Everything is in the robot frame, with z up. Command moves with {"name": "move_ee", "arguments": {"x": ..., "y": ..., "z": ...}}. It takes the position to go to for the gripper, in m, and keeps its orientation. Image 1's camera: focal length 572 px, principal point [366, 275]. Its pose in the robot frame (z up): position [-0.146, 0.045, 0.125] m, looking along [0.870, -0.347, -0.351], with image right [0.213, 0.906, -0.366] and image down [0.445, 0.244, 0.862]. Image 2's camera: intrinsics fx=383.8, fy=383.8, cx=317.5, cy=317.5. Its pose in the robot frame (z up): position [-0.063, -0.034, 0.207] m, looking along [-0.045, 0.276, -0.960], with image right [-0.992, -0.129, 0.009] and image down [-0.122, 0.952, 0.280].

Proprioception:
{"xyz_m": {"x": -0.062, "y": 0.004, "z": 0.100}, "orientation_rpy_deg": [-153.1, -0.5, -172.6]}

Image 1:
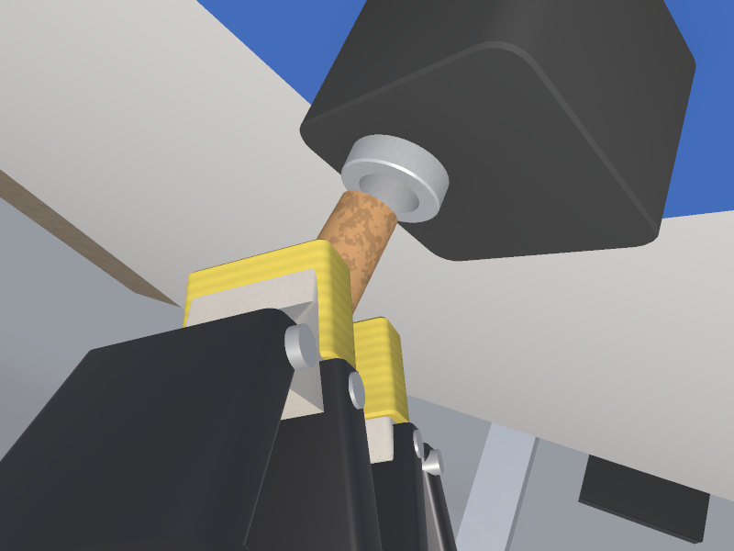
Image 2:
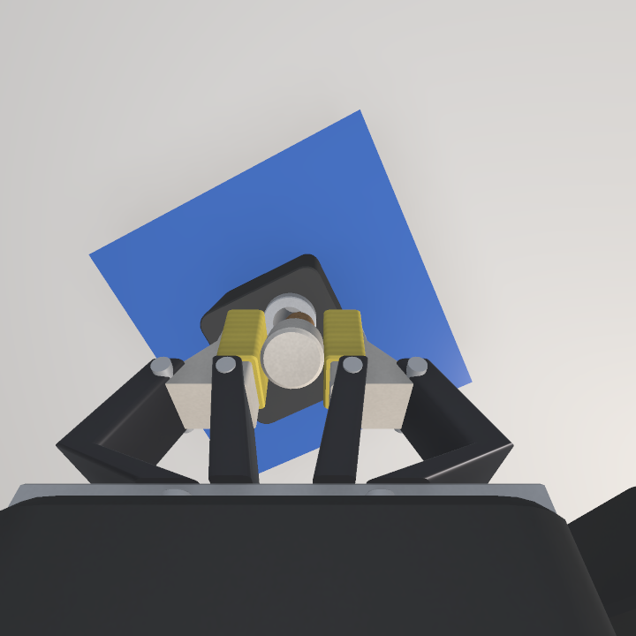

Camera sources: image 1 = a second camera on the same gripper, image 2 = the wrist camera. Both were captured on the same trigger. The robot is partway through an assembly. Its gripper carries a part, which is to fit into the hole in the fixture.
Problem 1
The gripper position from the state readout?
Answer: {"x": -0.062, "y": 0.004, "z": 0.100}
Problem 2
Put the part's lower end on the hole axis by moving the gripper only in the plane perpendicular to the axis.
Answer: {"name": "move_ee", "arguments": {"x": -0.058, "y": 0.005, "z": 0.100}}
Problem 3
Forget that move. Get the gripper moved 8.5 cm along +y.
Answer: {"name": "move_ee", "arguments": {"x": -0.062, "y": 0.089, "z": 0.100}}
